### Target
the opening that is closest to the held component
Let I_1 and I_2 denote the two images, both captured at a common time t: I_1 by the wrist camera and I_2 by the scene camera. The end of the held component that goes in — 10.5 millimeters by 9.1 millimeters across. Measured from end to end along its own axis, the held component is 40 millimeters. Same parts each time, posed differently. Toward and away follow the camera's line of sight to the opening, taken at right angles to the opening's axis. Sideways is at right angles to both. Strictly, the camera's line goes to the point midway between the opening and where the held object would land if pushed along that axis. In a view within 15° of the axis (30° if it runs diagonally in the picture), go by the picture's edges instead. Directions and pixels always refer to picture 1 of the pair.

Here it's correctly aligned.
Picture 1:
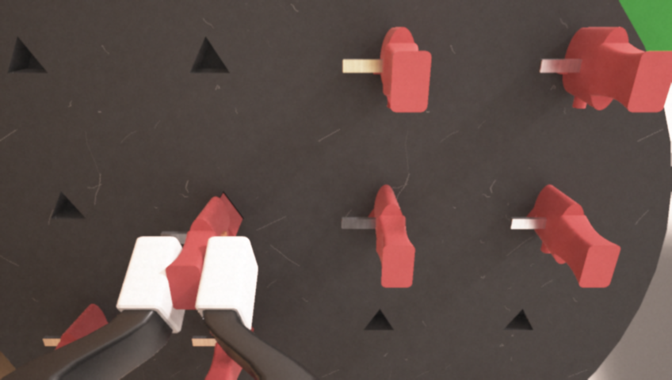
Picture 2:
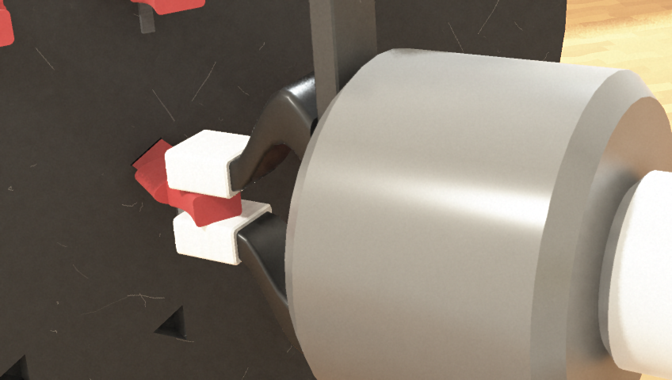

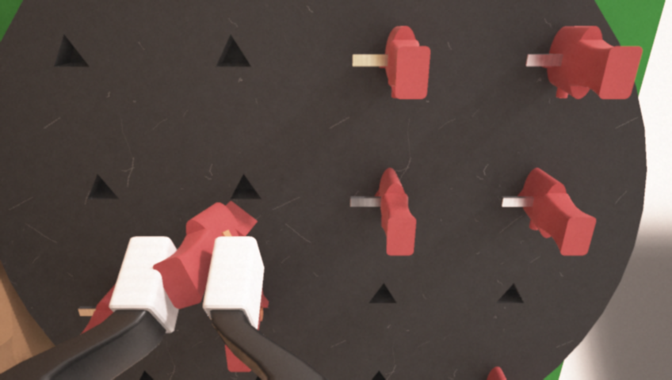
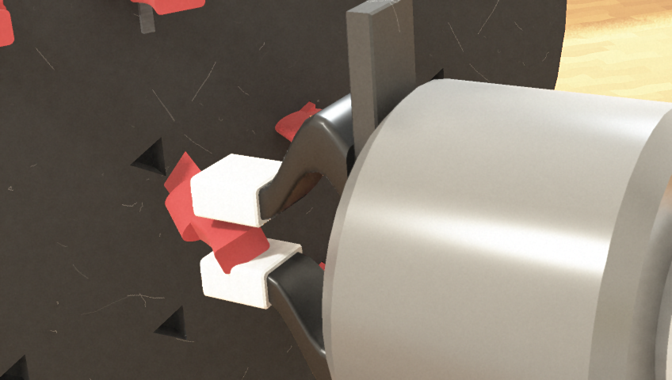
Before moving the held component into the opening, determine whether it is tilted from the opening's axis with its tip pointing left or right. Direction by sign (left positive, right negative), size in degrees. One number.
-10

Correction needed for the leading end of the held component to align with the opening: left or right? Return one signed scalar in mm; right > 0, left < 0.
-2

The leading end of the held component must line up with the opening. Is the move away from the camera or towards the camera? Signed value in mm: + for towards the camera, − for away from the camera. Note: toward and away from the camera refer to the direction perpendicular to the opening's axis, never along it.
1

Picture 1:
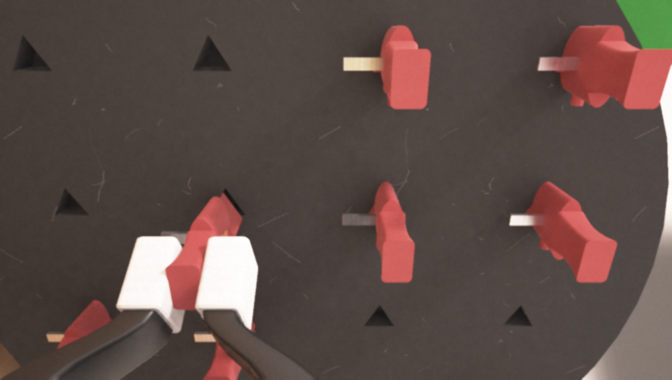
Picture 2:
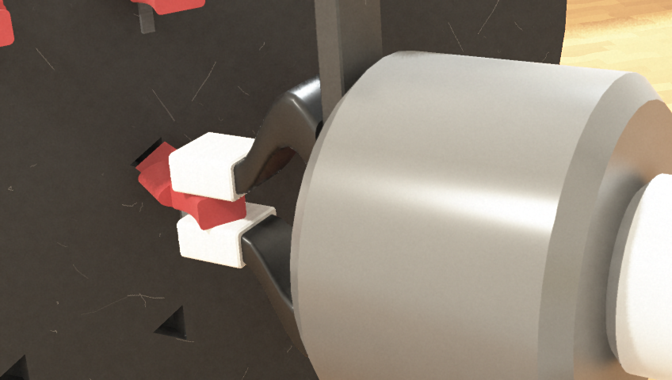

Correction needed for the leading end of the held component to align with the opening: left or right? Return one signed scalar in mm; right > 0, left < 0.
0

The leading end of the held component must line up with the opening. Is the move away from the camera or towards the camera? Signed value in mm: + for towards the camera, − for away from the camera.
0

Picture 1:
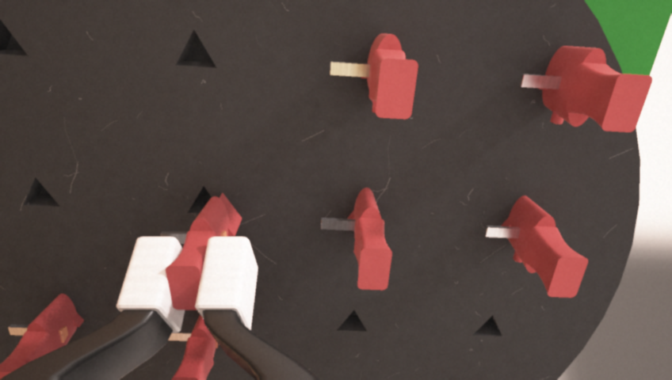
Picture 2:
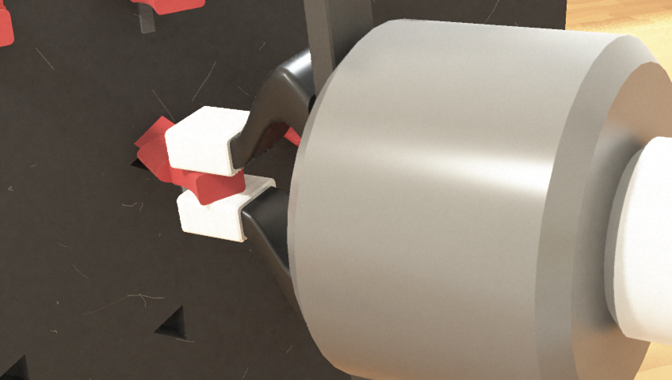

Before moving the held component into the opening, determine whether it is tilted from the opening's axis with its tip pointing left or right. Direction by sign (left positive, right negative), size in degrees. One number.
-1

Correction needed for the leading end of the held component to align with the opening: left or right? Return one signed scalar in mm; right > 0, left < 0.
-6

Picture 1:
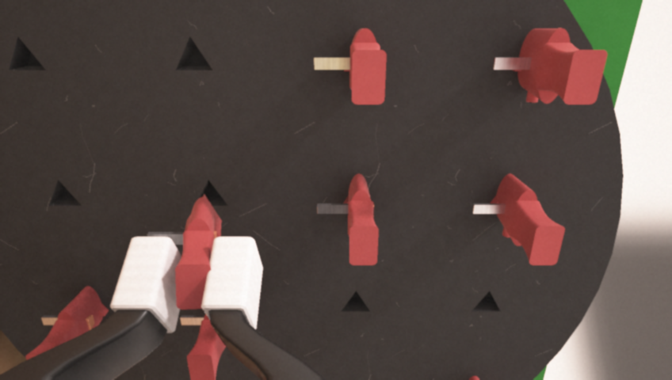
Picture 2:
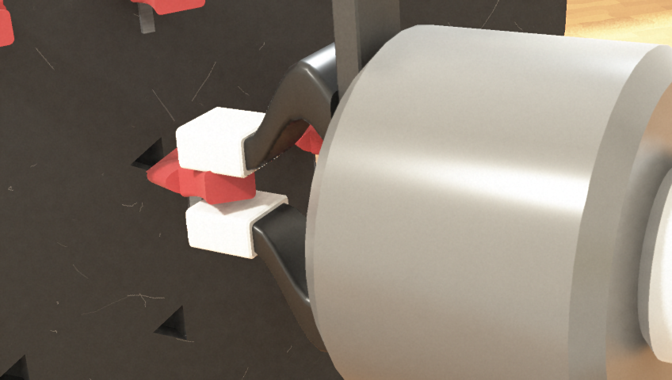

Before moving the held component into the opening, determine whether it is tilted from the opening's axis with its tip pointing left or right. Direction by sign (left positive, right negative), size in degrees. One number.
10

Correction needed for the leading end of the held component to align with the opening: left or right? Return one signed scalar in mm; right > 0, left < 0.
-1

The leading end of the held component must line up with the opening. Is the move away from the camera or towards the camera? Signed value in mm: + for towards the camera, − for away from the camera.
-2
